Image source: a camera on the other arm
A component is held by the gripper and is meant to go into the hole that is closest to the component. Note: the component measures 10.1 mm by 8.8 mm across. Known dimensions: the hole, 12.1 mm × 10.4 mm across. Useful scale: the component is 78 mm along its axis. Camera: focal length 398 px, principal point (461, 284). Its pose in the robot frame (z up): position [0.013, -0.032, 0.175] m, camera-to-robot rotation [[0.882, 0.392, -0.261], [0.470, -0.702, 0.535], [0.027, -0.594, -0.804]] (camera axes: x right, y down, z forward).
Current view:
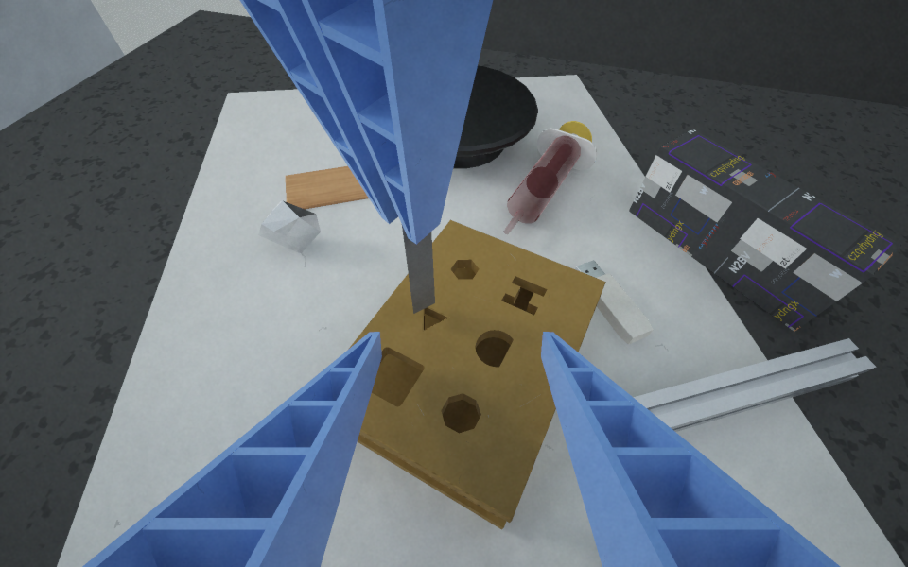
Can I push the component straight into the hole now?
No. Move the component 4 mm right and 3 mm closer to the camera. Then push it straight in.

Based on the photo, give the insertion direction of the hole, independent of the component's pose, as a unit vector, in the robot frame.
[0.00, 0.00, -1.00]

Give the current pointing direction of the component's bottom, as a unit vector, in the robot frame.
[0.00, 0.00, -1.00]
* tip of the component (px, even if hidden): (421, 304)
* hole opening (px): (432, 317)
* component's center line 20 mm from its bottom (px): (418, 274)
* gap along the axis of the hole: 7 mm
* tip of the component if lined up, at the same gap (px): (431, 308)
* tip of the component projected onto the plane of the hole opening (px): (422, 312)
